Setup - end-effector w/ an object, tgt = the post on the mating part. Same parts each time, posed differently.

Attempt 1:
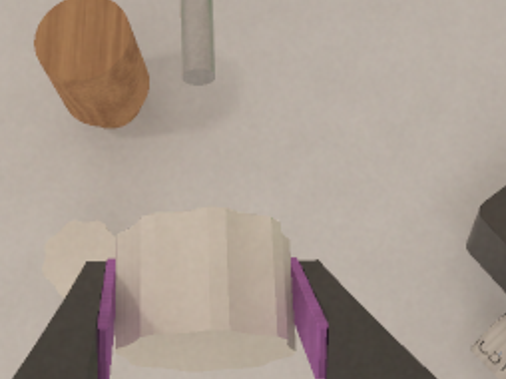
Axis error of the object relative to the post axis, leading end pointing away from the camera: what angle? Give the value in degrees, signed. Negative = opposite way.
0.0

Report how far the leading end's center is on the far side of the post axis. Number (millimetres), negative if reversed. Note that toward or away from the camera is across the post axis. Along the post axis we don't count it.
0.0

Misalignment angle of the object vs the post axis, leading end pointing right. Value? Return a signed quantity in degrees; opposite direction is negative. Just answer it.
0.0

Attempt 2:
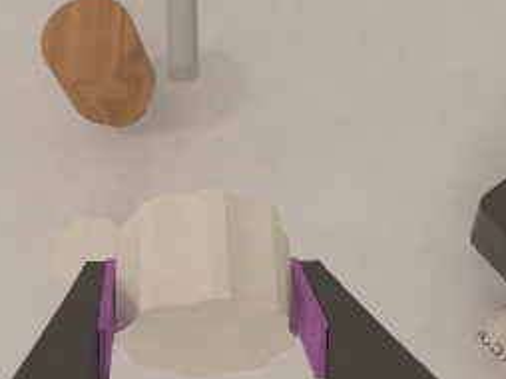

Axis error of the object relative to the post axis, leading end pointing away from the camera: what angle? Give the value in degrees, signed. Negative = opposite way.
10.9

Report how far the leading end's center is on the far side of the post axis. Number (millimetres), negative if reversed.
-2.8

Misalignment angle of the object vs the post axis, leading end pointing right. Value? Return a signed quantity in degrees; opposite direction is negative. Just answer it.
-0.6

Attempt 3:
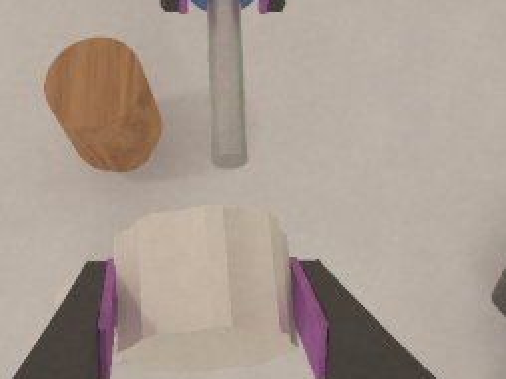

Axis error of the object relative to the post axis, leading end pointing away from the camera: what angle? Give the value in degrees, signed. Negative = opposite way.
0.1

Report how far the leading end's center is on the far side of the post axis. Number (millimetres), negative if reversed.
4.1

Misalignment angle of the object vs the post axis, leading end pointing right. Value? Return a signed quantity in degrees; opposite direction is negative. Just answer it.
-2.4

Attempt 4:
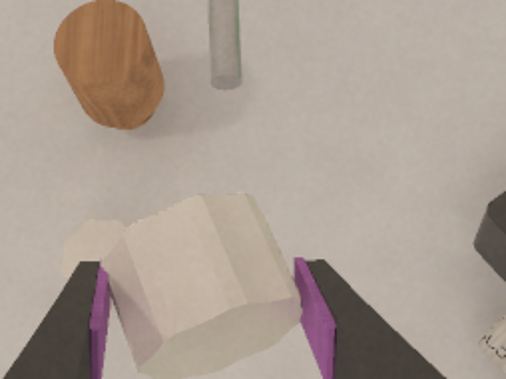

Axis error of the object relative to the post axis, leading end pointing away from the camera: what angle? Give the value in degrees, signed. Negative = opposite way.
4.6

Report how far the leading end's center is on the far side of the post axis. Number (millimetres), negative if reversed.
-8.1

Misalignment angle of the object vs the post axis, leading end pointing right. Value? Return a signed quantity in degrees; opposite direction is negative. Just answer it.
-19.6

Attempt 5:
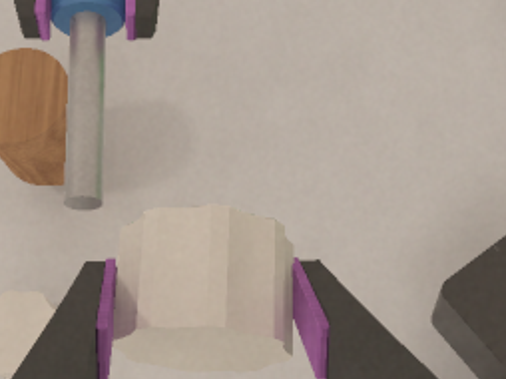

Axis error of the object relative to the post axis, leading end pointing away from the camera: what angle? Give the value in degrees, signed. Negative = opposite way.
1.4

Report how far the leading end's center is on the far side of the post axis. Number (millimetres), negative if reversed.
12.1

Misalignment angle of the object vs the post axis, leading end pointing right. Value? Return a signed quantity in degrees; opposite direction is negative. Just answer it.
4.0

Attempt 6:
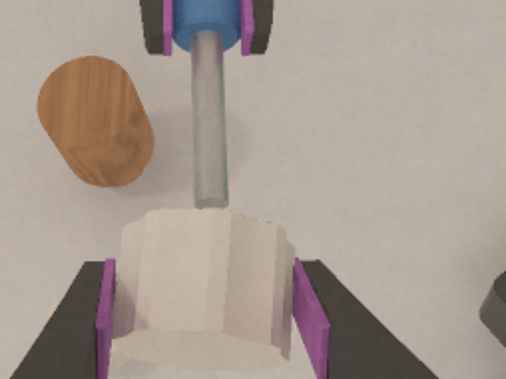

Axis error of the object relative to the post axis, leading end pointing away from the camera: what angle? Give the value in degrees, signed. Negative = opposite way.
-0.2

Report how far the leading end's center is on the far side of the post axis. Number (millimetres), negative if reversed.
-1.7

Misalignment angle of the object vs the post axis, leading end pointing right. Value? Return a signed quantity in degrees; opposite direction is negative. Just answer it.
6.3

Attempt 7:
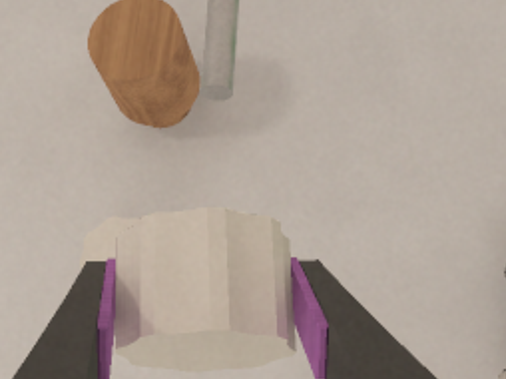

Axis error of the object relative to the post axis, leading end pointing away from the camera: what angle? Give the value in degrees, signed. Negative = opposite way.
0.5

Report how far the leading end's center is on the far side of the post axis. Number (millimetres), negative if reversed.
-4.1

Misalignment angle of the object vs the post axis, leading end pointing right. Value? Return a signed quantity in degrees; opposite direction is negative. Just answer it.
-5.5

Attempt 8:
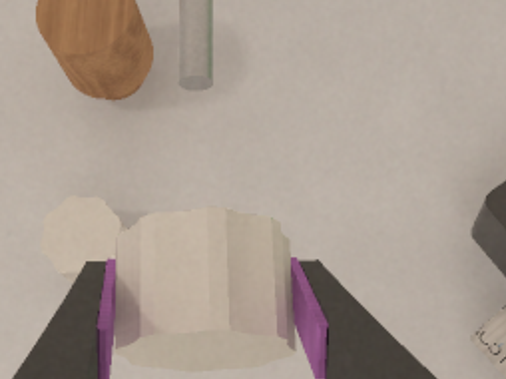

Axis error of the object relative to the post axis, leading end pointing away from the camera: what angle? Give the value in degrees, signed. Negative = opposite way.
3.3

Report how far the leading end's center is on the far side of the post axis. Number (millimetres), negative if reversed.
3.7

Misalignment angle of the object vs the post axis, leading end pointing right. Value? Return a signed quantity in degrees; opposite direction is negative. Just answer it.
-1.5
